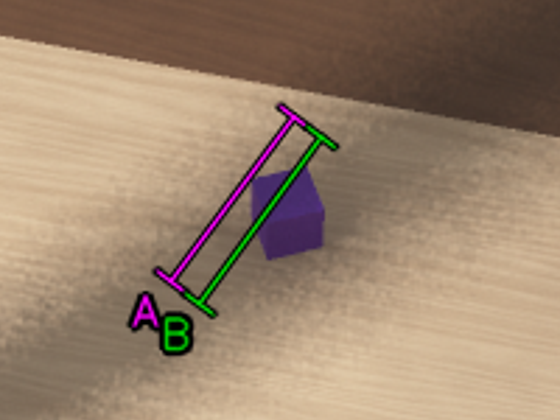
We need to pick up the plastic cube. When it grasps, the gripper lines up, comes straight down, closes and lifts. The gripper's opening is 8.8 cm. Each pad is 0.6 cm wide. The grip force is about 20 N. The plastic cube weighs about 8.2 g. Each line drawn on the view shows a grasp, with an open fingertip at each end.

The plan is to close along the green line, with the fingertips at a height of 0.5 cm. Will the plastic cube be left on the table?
Yes.
